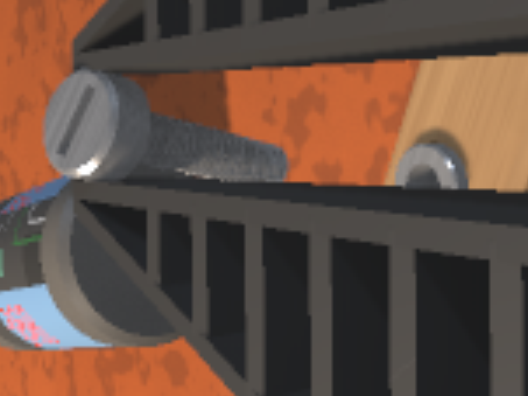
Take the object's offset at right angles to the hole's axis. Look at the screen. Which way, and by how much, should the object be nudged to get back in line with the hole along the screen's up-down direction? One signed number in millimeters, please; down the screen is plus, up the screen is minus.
+3.4 mm
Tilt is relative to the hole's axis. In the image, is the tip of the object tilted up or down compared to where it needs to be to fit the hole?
down
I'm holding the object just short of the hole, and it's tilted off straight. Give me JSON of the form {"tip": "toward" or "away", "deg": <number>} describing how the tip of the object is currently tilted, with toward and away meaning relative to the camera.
{"tip": "away", "deg": 17}
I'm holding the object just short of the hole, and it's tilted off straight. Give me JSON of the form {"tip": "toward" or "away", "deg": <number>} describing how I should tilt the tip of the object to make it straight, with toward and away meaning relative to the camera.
{"tip": "toward", "deg": 17}
